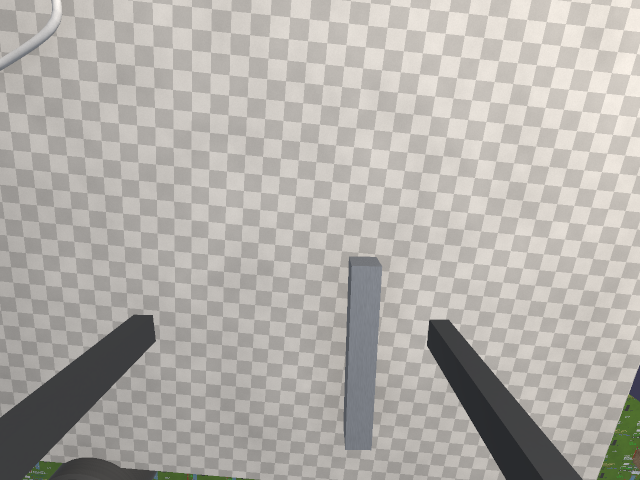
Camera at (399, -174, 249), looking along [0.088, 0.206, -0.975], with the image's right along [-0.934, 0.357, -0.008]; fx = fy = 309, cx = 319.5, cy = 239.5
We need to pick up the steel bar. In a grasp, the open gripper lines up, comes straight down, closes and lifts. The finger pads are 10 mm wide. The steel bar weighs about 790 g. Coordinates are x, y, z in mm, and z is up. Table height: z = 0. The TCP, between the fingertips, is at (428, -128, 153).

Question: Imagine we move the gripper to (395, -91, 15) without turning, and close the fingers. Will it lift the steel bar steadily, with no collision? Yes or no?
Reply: No
